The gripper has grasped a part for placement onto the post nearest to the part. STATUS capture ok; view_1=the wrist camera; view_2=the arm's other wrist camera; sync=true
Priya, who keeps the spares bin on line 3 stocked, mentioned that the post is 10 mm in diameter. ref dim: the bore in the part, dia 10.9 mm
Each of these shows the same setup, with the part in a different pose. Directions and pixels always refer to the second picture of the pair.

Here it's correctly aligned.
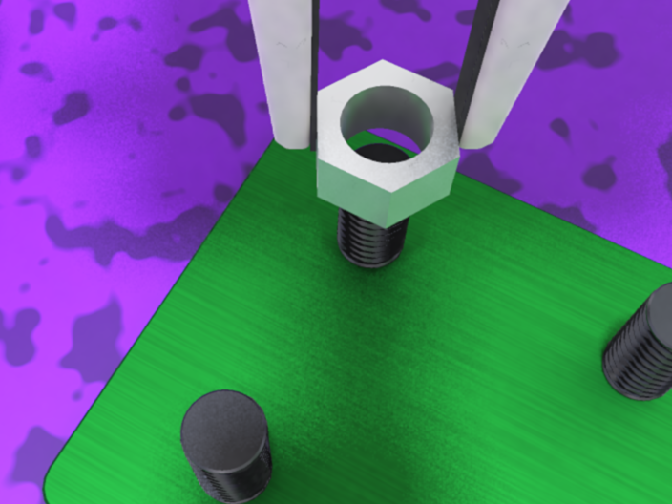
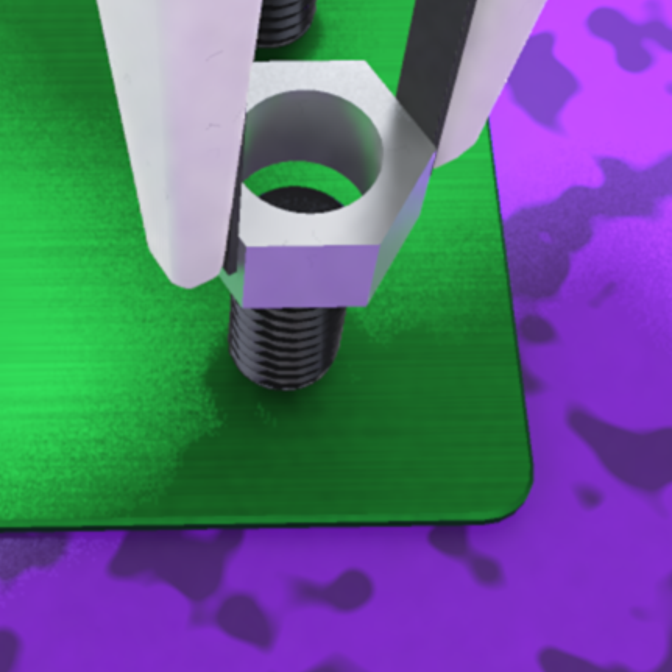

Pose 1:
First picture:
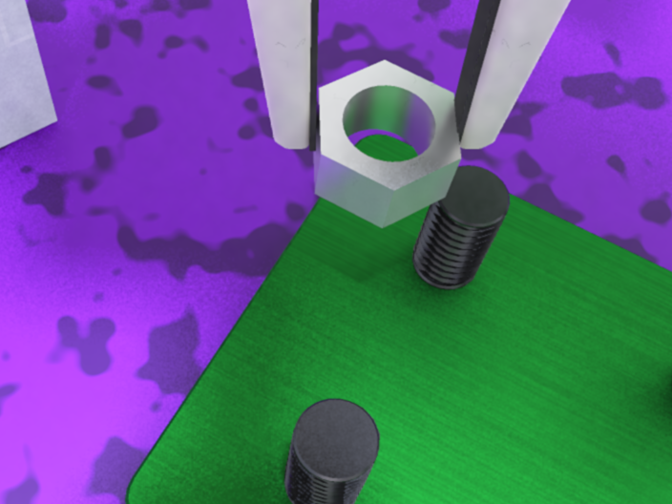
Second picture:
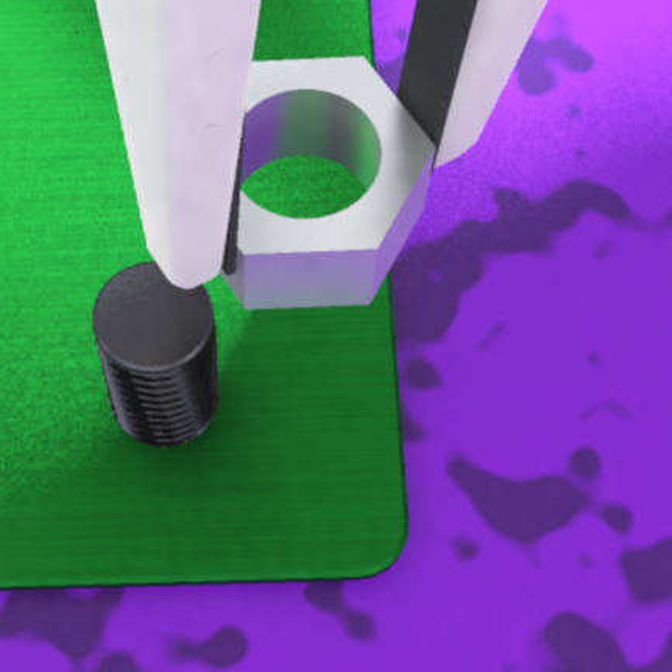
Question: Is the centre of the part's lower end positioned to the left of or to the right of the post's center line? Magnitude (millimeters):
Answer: right, 11.8 mm
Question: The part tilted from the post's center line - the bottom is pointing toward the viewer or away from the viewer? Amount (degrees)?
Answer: toward, 2°
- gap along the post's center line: 4.3 mm
